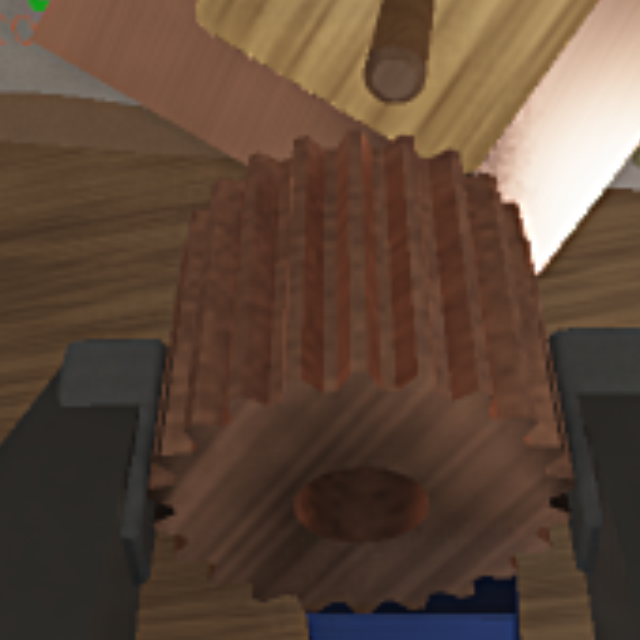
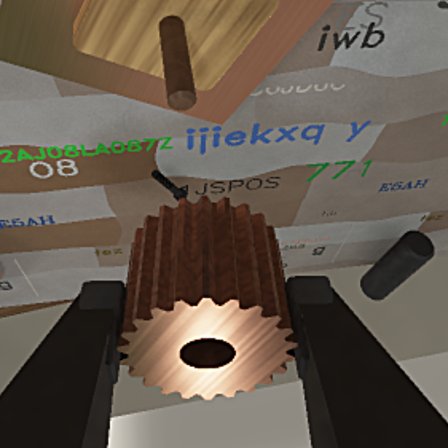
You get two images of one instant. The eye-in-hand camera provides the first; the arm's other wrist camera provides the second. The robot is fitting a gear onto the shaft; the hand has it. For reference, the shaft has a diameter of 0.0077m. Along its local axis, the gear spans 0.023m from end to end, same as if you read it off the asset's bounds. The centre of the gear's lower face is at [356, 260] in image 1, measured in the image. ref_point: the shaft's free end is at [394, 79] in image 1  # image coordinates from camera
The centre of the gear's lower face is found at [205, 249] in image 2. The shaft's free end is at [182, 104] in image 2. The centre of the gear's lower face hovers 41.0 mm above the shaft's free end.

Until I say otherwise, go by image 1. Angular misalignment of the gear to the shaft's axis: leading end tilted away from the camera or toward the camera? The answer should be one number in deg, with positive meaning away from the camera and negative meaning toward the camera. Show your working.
Leading end at [356, 260]
20 mm back along its center line: [361, 468]
If it were straight, that would be at [327, 409]
The difference has a component of 60.7 px away from the camera
At about 11.4 px/mm, that's 60.7 / 11.4 = 5.3 mm
Its rear end leans asin(5.3 / 20) = 15° that way, so its leading end points toward the camera
Answer: -15
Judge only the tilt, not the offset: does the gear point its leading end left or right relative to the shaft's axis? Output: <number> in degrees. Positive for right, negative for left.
-9
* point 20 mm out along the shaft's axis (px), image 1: [380, 151]
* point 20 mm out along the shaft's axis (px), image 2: [191, 167]
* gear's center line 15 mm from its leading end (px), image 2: [206, 313]
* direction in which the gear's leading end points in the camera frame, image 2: [-0.02, -0.58, 0.81]
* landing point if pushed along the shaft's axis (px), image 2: [183, 103]
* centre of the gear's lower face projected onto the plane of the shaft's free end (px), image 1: [391, 82]
